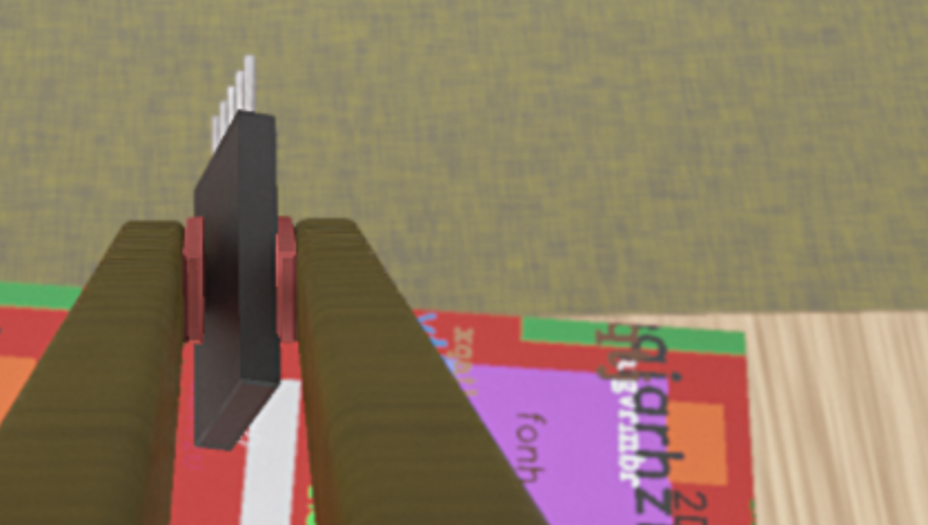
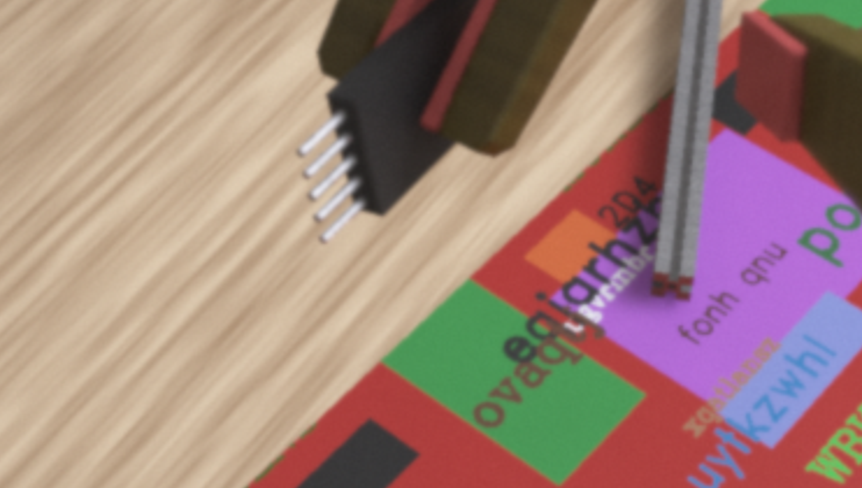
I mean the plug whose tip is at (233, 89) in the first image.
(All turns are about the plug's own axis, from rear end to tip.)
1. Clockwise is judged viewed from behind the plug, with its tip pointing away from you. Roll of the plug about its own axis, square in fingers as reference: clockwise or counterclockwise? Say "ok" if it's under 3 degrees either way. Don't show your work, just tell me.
Clockwise

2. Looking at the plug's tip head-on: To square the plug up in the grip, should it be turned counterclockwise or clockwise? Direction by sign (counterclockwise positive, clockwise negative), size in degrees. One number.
-18
